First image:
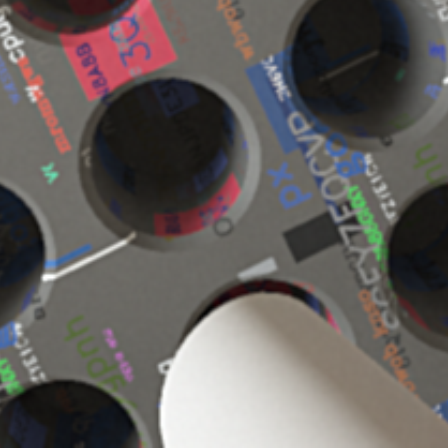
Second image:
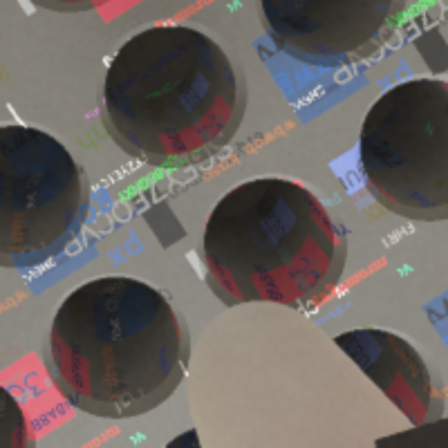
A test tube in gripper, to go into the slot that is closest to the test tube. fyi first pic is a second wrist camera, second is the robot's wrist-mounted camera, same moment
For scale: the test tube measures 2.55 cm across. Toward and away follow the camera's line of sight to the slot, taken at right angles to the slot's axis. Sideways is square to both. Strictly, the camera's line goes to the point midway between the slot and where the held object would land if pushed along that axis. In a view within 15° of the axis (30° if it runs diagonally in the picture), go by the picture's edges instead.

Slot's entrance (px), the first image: (267, 364)
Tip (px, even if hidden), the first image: (250, 390)
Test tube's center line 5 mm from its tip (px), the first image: (269, 413)
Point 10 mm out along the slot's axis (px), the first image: (279, 403)
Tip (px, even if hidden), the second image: (267, 390)
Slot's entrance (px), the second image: (272, 247)
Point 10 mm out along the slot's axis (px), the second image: (292, 279)
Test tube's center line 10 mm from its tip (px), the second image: (288, 424)
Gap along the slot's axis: 24.7 mm
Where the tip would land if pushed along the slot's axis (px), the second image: (221, 287)
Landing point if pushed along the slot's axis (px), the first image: (226, 298)

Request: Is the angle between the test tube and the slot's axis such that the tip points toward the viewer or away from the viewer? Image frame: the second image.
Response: Away

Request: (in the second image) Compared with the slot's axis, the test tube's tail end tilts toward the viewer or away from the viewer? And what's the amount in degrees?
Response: Toward, 17°

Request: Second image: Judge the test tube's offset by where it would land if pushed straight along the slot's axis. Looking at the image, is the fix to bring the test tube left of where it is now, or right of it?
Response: The fix is to bring it right.

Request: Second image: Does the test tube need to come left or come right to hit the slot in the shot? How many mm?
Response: Right, 12.6 mm

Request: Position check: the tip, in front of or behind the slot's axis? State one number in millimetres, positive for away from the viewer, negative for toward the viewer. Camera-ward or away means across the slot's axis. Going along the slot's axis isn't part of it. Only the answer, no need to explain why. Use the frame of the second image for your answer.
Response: 2.5

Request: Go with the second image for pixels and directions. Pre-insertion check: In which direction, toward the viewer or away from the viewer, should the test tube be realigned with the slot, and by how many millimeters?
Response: Toward the viewer, 2.5 mm

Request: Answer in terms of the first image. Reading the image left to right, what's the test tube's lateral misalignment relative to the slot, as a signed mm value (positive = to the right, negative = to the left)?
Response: -3.4 mm

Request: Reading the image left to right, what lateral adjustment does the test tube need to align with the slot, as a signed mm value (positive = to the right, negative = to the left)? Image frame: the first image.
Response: +3.4 mm
